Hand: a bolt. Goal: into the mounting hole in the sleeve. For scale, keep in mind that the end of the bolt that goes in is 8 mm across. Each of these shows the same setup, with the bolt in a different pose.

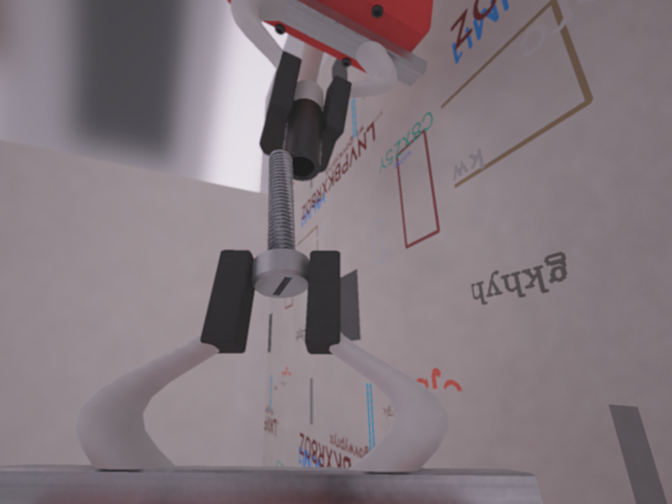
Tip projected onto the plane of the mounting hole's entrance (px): (280, 157)

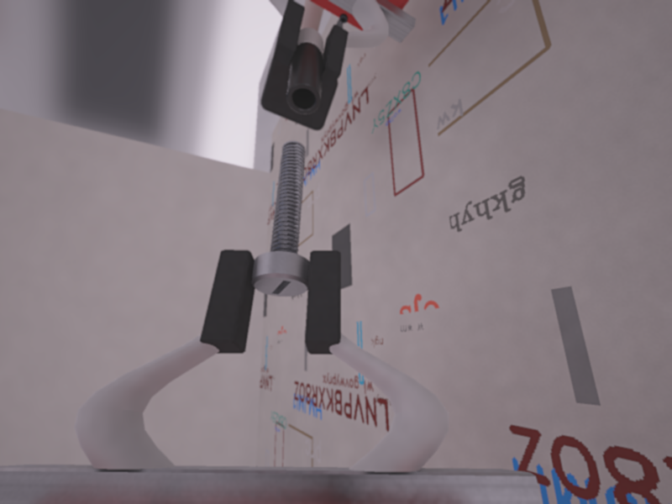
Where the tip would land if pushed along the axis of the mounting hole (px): (301, 81)

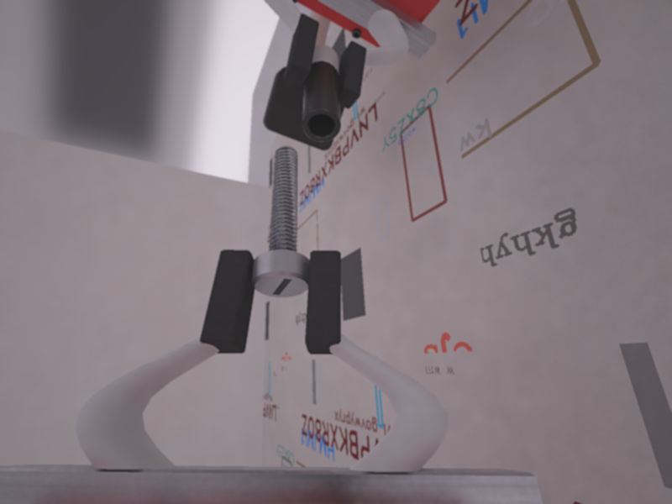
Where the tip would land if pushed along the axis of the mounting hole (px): (288, 126)

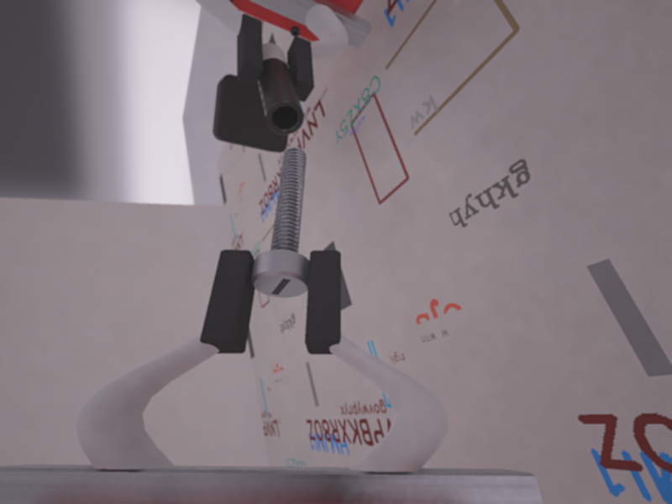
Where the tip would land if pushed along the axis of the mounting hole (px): (285, 120)

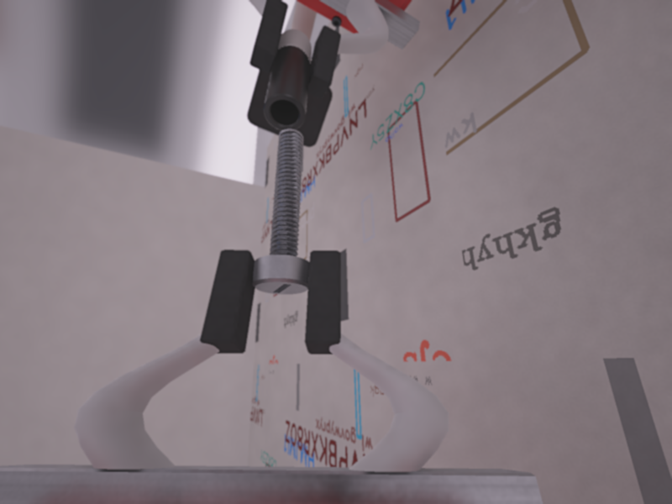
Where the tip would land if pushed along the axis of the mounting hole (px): (293, 114)

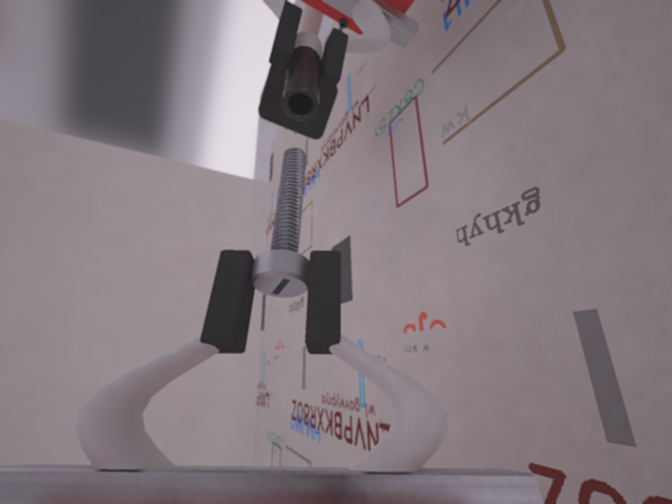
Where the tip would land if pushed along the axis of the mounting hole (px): (300, 105)

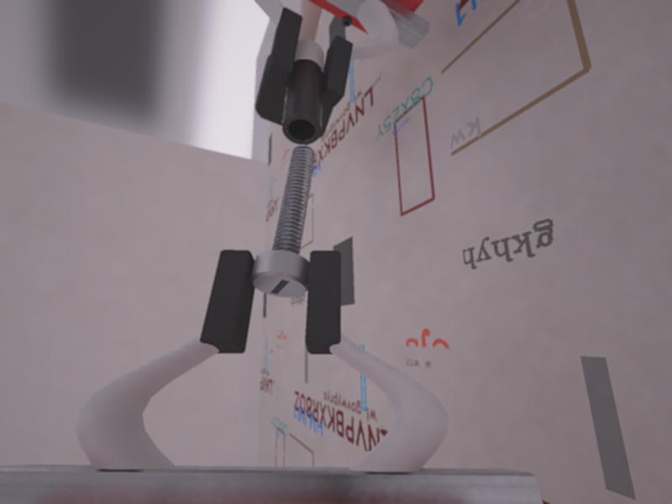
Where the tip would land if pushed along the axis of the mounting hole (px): (305, 126)

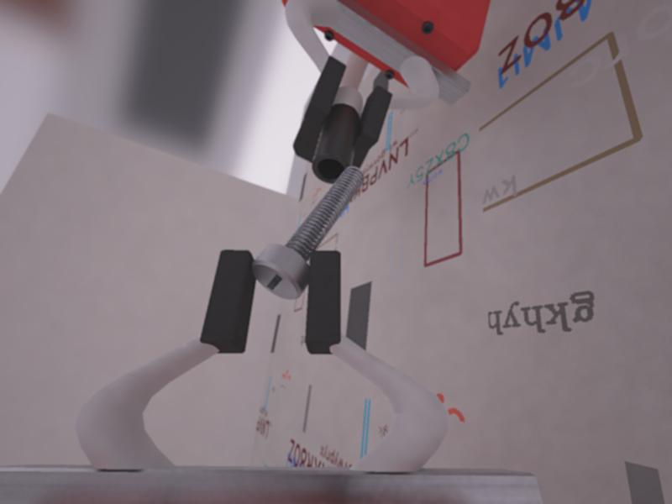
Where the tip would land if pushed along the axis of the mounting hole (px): (356, 169)
